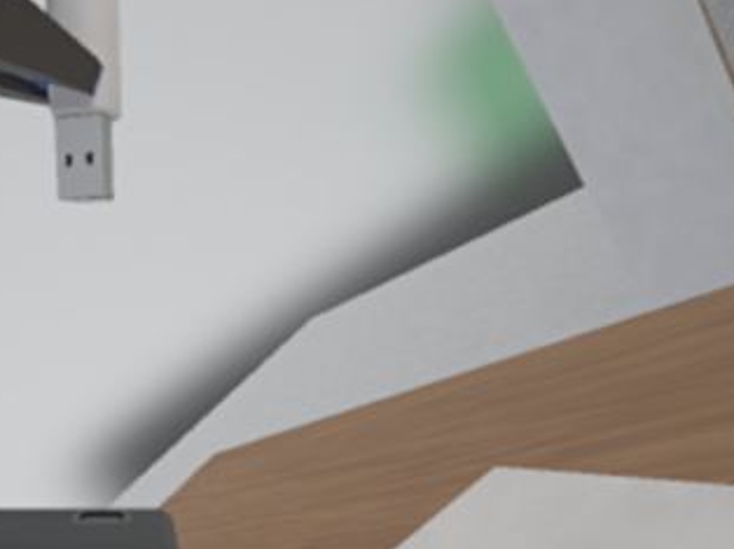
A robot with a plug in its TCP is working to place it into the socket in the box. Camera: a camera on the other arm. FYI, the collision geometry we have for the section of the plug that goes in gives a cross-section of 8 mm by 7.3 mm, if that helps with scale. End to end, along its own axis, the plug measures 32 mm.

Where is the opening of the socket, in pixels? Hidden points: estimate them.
[102, 515]
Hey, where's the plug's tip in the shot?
[89, 200]
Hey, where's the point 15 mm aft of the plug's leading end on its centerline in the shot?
[85, 97]
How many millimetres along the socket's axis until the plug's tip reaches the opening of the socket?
53 mm
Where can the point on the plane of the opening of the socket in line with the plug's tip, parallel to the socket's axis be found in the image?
[93, 515]
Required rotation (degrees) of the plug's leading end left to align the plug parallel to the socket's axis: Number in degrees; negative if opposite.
1
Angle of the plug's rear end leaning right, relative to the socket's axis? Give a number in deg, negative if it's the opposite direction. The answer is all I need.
-1
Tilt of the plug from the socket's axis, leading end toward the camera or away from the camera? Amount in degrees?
1° away
